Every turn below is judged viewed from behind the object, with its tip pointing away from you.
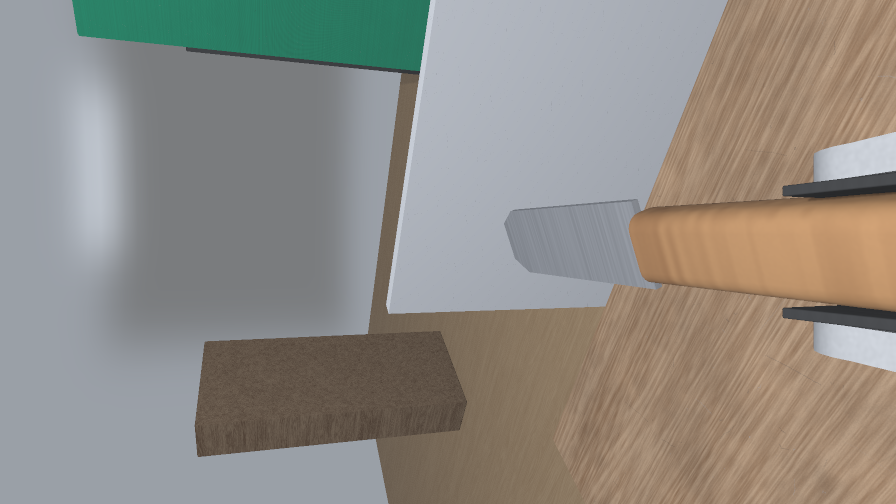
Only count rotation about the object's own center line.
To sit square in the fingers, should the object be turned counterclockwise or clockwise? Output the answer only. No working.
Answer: Clockwise
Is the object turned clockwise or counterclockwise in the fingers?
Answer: Counterclockwise
